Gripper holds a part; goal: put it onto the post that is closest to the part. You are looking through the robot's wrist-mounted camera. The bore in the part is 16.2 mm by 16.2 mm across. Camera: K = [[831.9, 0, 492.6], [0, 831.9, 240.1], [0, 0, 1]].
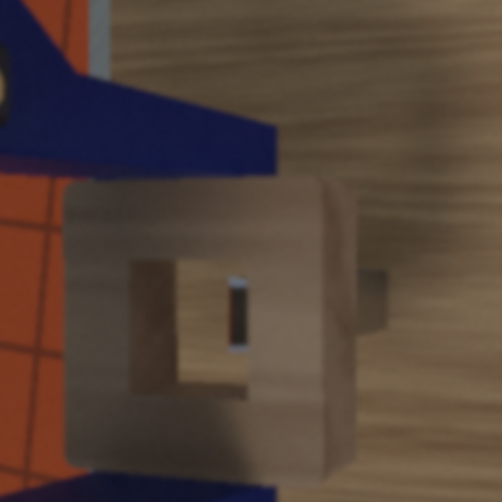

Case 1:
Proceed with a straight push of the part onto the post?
Yes. It's lined up and straight, so slide it straight on.
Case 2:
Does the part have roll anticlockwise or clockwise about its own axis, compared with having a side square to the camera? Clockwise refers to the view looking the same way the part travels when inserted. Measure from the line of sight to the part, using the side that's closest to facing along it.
Clockwise
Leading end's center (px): [231, 321]
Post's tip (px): [256, 316]
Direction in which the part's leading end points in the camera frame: [0.27, -0.01, 0.96]
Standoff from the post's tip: 6 mm
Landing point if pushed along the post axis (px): [258, 316]
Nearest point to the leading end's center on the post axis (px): [229, 320]
